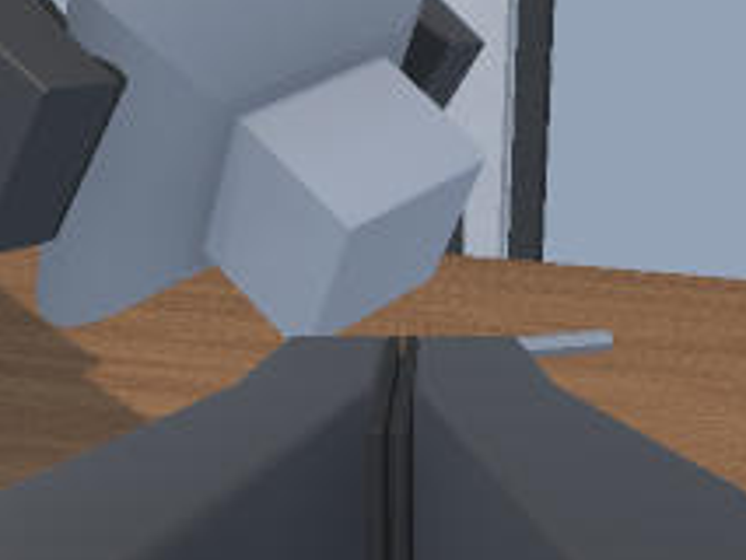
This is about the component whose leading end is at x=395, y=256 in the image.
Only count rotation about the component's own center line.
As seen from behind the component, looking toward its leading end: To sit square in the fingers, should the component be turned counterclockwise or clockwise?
counterclockwise
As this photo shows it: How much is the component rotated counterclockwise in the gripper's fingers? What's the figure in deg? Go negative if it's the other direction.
18
